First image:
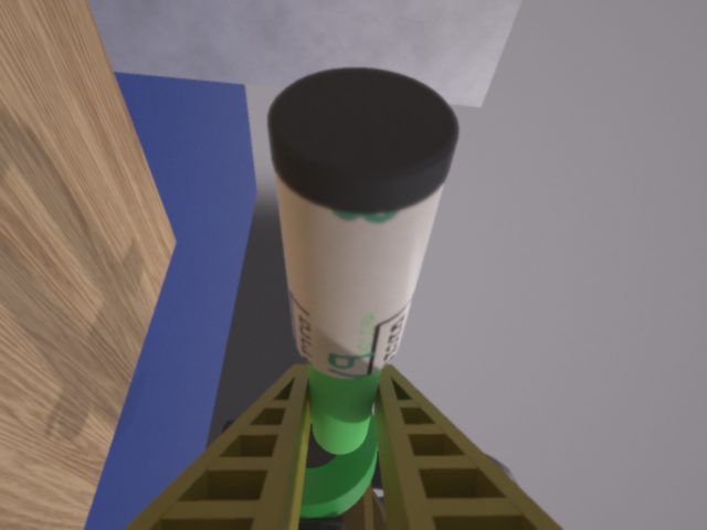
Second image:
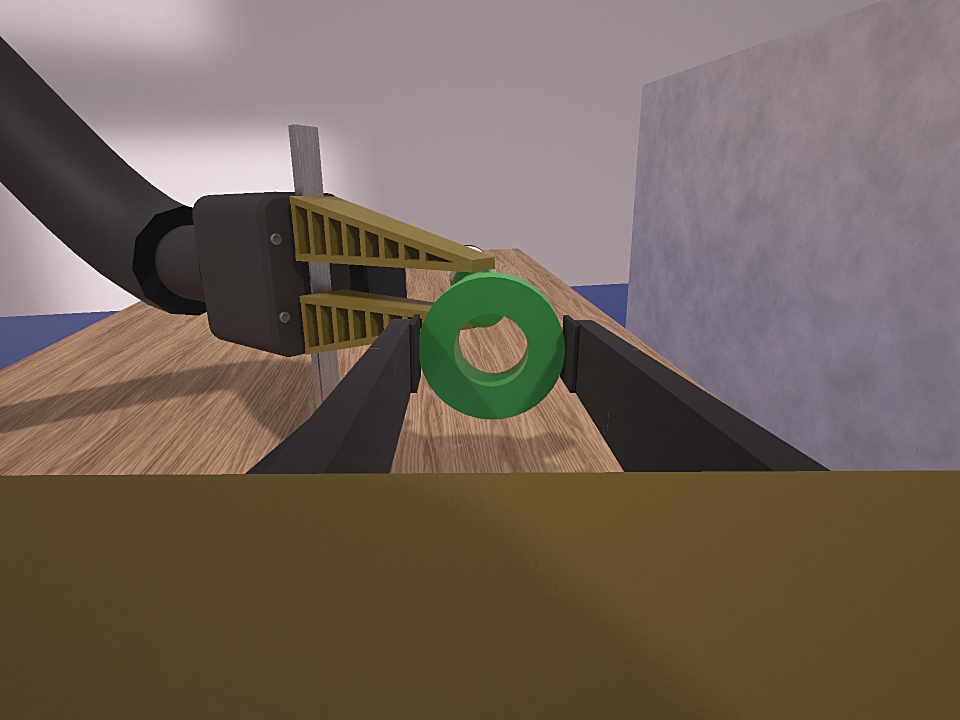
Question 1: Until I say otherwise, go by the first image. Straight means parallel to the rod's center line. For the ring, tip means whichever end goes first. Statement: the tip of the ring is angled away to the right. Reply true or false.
false
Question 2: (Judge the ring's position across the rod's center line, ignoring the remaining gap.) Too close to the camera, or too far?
Too far.
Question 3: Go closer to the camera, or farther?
Closer.
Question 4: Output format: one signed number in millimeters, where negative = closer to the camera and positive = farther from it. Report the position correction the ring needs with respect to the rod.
-2.0
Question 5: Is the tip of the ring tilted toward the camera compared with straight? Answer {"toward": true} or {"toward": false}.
{"toward": false}
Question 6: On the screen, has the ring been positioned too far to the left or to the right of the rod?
It has been positioned too far to the left.
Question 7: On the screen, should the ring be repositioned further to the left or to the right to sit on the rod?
It should be repositioned further to the right.
